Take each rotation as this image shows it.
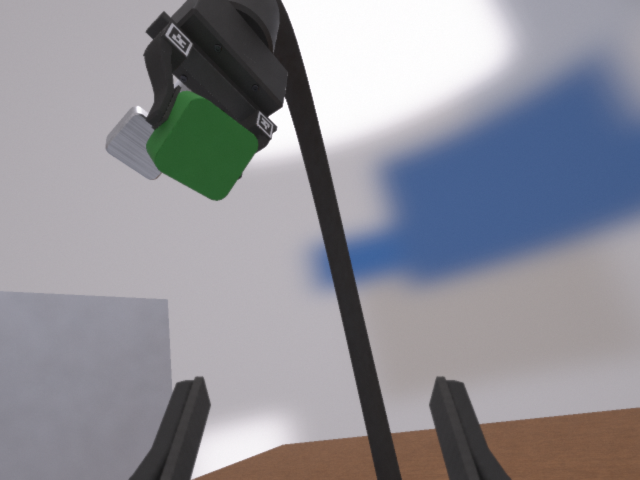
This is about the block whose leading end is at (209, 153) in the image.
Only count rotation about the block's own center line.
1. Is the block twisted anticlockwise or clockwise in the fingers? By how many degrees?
6 degrees anticlockwise
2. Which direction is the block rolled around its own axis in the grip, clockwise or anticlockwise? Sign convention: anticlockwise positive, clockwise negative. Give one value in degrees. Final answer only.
+6
